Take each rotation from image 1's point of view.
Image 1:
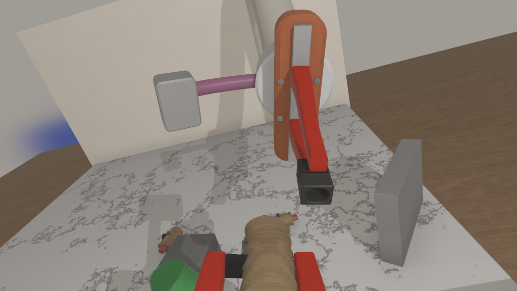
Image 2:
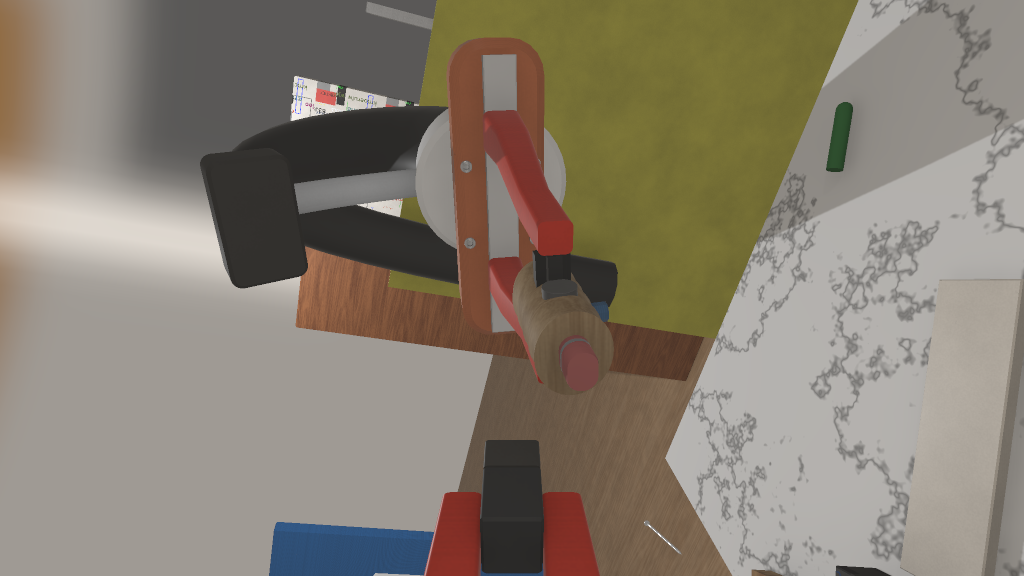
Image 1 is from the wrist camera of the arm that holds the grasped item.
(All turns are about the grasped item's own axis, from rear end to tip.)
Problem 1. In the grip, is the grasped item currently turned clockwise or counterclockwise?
clockwise
